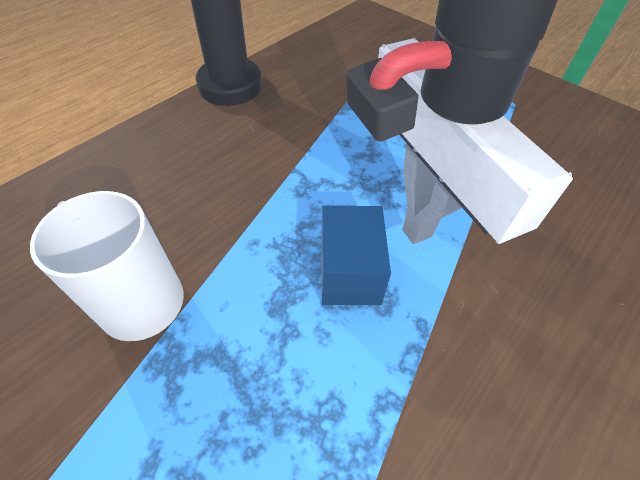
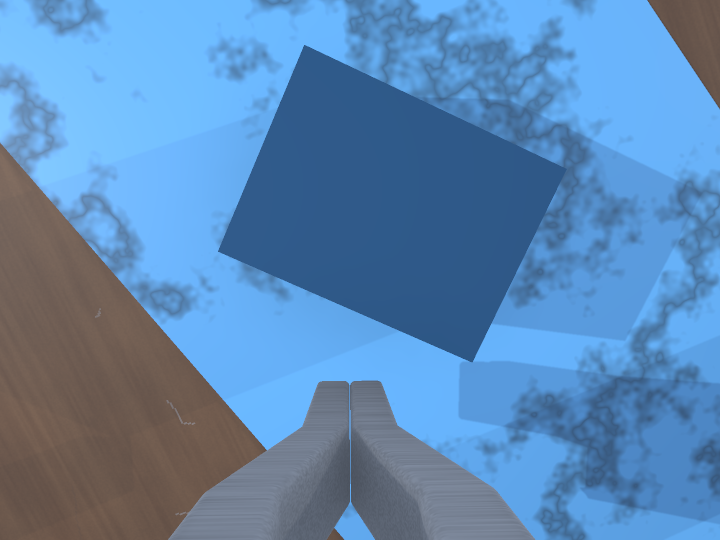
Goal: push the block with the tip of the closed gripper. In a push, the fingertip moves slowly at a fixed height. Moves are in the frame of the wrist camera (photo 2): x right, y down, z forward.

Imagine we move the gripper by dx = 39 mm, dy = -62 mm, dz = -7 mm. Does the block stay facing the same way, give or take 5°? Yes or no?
No

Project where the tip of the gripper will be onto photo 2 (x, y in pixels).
(487, 202)

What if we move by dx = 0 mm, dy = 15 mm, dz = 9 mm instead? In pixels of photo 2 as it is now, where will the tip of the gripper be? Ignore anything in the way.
(350, 457)

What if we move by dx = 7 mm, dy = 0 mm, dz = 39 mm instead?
(370, 385)

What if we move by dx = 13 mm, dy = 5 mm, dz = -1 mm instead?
(395, 432)

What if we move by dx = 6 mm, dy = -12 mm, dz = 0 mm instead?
(369, 374)
